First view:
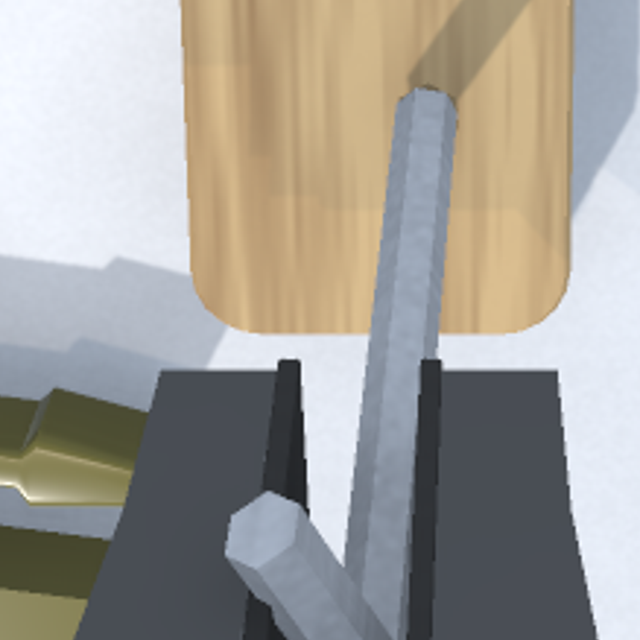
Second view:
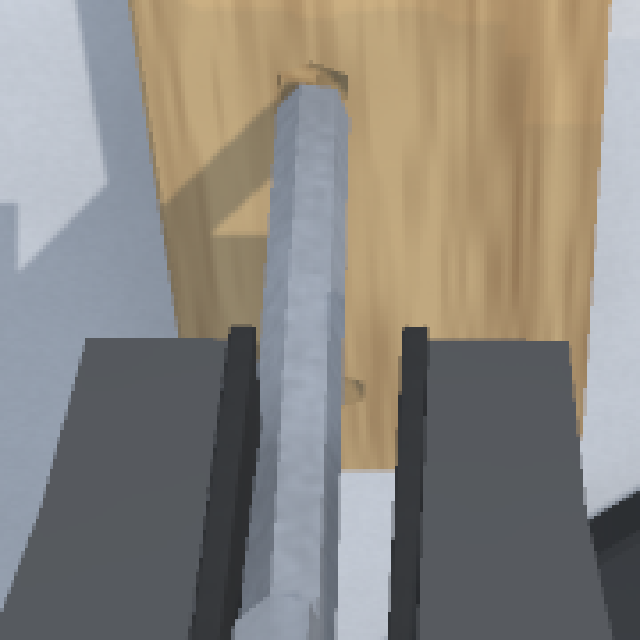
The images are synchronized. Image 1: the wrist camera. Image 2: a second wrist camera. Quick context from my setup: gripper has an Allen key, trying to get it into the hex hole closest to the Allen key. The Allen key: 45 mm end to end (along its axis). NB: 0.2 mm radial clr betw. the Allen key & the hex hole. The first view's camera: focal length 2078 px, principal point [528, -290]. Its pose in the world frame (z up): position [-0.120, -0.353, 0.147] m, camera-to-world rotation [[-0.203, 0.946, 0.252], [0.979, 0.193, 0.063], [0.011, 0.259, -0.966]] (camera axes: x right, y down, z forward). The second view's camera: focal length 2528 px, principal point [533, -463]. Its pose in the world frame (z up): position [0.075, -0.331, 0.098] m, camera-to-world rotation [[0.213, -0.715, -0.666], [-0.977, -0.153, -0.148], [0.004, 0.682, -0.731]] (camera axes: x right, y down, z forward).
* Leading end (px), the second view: [313, 110]
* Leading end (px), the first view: [427, 106]
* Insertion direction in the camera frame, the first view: [-0.01, -0.26, 0.97]
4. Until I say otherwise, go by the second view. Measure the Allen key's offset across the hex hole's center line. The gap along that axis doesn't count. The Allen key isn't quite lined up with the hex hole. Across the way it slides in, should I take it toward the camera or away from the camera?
toward
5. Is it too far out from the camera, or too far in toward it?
Too far out from the camera, 1.1 mm.
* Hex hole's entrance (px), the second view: [313, 86]
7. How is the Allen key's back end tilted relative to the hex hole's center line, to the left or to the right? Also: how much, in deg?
Right, 1°
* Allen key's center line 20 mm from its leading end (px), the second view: [302, 330]
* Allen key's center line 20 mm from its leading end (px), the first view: [404, 337]
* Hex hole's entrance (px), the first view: [427, 114]
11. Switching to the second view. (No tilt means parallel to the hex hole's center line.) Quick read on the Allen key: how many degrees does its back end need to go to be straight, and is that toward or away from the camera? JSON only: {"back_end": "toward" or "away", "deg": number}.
{"back_end": "away", "deg": 21}
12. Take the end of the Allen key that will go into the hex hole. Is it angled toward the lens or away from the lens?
Away from the lens
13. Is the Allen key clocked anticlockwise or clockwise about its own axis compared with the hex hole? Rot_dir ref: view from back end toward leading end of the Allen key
Anticlockwise
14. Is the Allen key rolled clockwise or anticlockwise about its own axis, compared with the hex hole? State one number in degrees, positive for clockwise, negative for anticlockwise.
-19
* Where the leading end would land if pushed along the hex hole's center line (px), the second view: [314, 96]
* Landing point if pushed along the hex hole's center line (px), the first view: [427, 100]
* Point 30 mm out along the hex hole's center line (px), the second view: [278, 573]
